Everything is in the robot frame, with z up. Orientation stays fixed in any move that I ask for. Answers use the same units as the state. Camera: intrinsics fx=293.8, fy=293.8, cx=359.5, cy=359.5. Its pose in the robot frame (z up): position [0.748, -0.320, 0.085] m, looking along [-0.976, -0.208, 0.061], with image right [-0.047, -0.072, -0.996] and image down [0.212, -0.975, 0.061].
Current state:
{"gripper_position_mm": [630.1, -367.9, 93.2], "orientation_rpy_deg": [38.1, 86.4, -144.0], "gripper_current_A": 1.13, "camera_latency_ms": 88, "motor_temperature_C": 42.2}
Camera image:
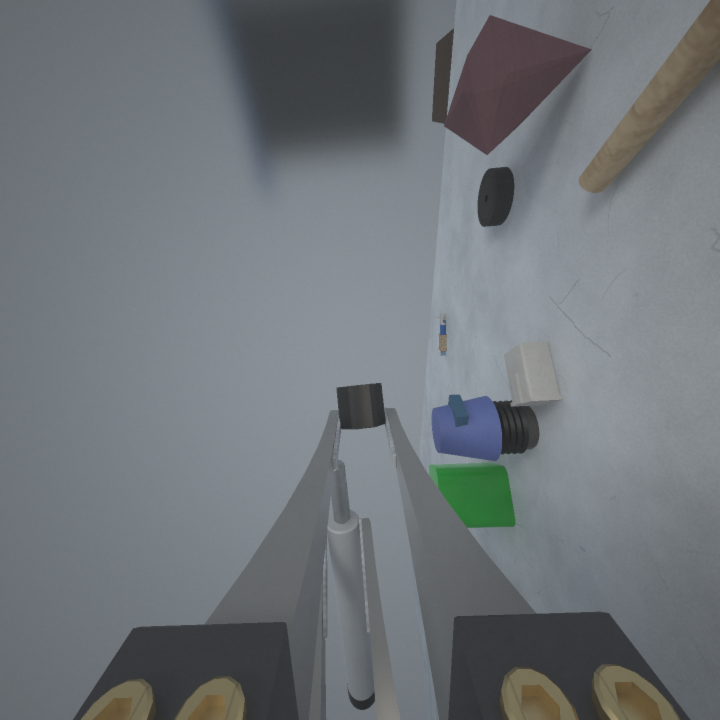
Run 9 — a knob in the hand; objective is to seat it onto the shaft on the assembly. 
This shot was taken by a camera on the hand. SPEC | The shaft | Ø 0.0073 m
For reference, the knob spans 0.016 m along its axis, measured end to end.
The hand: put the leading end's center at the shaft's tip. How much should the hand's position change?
[-3.2, -17.5, 12.9]
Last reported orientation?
[38.1, 86.4, -144.0]
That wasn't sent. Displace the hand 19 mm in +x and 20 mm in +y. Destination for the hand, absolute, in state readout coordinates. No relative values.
[649.1, -347.9, 93.2]
